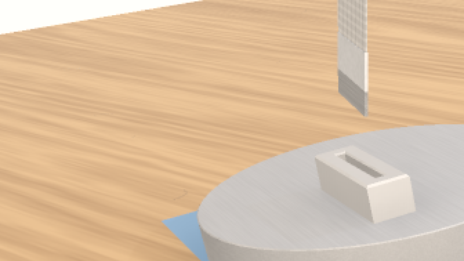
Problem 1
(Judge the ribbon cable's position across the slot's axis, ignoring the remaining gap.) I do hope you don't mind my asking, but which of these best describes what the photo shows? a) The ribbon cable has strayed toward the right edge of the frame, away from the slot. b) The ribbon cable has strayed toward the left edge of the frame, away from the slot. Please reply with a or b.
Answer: a
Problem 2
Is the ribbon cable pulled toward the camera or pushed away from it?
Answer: pulled
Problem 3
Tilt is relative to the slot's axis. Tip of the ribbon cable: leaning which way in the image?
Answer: Left
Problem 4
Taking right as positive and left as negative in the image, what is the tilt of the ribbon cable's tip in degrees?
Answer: -11°
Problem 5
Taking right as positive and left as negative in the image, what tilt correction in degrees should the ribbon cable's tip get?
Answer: 11°
